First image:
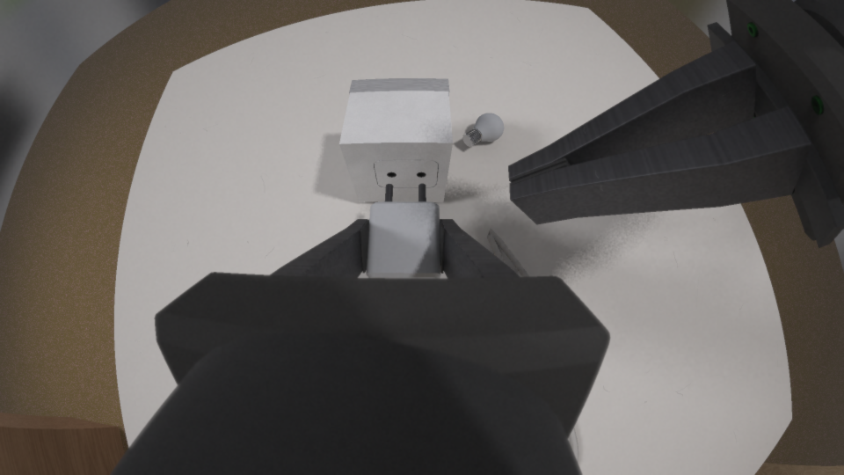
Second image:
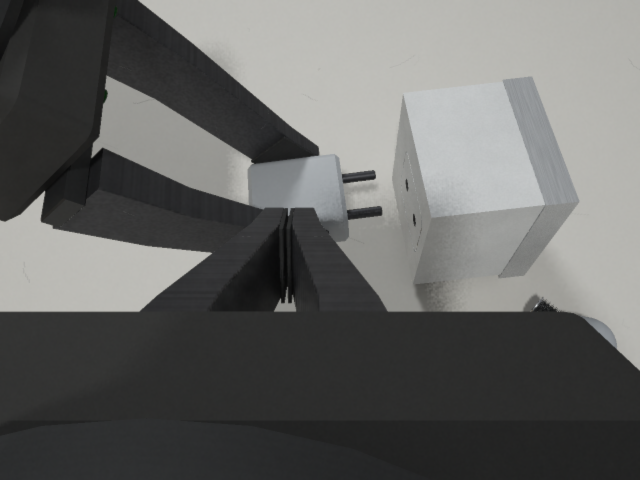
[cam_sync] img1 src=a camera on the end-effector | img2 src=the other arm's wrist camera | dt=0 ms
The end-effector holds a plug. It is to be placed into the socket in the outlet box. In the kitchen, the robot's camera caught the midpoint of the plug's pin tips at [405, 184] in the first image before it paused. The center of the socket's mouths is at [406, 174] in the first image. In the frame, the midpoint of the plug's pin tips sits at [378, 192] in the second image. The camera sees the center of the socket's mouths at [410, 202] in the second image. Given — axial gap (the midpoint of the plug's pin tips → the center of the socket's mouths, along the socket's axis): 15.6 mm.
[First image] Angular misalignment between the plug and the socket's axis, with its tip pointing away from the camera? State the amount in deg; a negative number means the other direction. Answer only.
-1.5
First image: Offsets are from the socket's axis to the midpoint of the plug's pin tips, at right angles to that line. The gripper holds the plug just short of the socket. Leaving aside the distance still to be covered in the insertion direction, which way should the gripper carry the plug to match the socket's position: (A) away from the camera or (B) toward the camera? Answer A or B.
A
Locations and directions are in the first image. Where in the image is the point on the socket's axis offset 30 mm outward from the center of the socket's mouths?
[405, 216]
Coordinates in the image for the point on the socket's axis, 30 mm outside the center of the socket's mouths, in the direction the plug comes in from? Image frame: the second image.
[346, 209]
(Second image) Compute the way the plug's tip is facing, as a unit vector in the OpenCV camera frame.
[0.99, -0.12, -0.02]
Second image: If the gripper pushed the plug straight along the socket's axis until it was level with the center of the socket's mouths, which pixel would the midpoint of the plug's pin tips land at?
[413, 188]
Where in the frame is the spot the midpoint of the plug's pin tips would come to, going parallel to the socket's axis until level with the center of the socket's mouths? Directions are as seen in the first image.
[406, 163]
